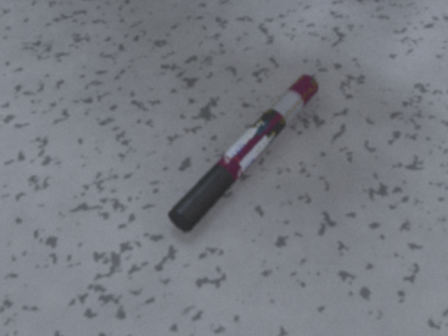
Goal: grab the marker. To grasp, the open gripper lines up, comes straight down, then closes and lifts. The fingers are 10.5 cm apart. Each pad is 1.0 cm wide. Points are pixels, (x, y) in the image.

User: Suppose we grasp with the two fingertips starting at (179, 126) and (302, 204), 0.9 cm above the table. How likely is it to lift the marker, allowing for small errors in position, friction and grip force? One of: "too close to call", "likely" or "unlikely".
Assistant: too close to call
